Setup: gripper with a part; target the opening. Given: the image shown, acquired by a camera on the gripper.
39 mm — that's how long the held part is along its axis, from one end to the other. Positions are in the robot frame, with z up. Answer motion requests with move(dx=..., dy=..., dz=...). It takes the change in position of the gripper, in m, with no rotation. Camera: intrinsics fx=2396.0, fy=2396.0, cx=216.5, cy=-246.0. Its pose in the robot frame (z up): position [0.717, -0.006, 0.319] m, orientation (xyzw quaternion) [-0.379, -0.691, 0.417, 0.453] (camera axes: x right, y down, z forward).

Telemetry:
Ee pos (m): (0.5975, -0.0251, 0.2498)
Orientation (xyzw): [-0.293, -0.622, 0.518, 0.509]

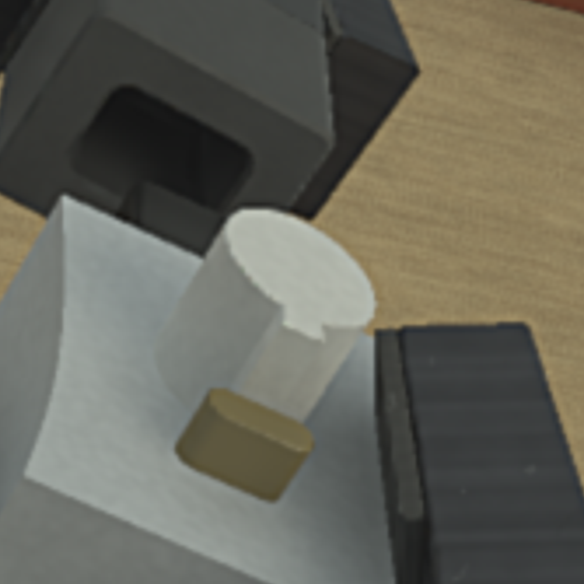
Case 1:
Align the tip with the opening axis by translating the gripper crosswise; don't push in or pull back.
move(dx=0.0006, dy=-0.0016, dz=-0.0001)
